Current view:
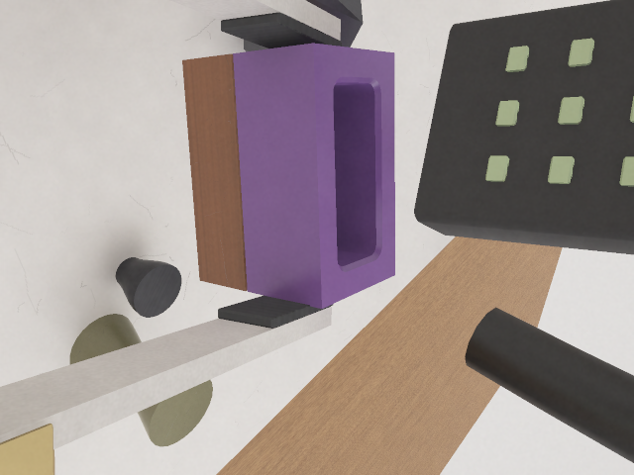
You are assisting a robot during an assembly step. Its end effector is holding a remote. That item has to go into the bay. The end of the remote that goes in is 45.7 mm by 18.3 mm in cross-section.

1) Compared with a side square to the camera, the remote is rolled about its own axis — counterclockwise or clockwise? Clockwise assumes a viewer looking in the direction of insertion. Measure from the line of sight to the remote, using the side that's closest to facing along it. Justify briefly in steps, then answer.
Across its tip, its midline runs from (430, 226) to (466, 41)
Square to the camera, that would run from (447, 228) to (450, 30)
So it's rolled about 21° clockwise
So: clockwise
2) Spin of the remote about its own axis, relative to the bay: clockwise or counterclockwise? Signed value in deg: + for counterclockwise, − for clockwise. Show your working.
Across its tip, its midline runs from (430, 226) to (466, 41)
Matched to the bay, that would run from (448, 227) to (449, 29)
So it's rolled about 23° clockwise
So: -23
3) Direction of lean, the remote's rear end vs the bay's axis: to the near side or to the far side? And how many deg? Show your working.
Tip at (449, 132)
30 mm back along its center line: (589, 129)
If it were straight, that would be at (589, 131)
The difference has a component of 1.0 px to the near side
At about 1.28 px/mm, that's 1.0 / 1.28 = 0.8 mm
Its rear end leans asin(0.8 / 30) = 2° that way, so its tip points to the far side
So: near side, 2 degrees
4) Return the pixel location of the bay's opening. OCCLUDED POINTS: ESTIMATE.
(359, 174)
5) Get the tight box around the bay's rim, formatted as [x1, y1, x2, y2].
[335, 81, 380, 269]
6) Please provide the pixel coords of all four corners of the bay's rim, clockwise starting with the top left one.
(335, 81), (378, 83), (380, 254), (340, 269)
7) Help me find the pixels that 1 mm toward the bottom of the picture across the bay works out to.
3.9
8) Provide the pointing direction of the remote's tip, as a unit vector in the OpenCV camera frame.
[-0.77, -0.10, 0.63]
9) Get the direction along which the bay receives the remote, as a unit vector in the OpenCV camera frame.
[-0.78, -0.11, 0.61]
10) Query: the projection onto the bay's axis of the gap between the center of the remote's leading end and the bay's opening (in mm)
24.4 mm
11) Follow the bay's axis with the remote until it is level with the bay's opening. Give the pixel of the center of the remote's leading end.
(360, 132)
